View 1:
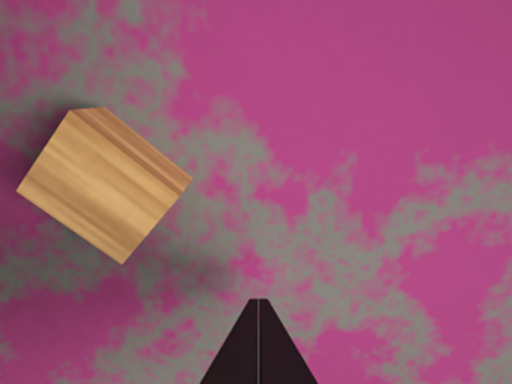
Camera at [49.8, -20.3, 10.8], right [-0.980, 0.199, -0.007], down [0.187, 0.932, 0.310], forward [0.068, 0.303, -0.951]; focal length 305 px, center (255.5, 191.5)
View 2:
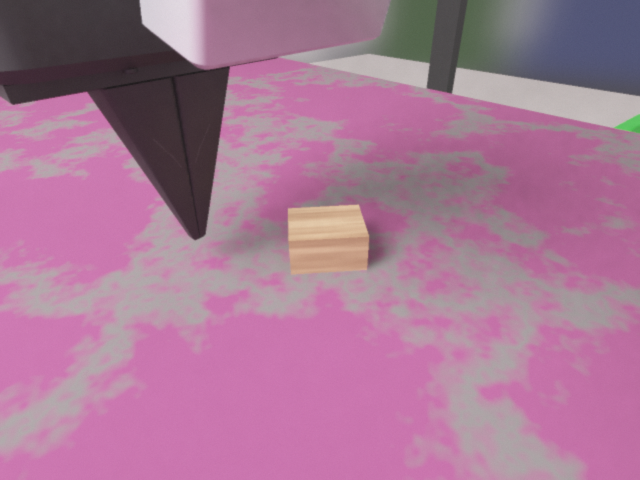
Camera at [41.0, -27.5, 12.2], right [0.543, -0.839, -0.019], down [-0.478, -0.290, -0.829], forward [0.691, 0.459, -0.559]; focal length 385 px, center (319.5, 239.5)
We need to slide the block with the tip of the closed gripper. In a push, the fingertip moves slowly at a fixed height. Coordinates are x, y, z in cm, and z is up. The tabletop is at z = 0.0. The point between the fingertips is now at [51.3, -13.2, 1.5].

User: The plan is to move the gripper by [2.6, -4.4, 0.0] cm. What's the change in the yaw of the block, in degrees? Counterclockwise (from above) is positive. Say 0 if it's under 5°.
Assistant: 8

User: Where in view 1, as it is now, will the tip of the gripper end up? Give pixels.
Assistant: [154, 205]
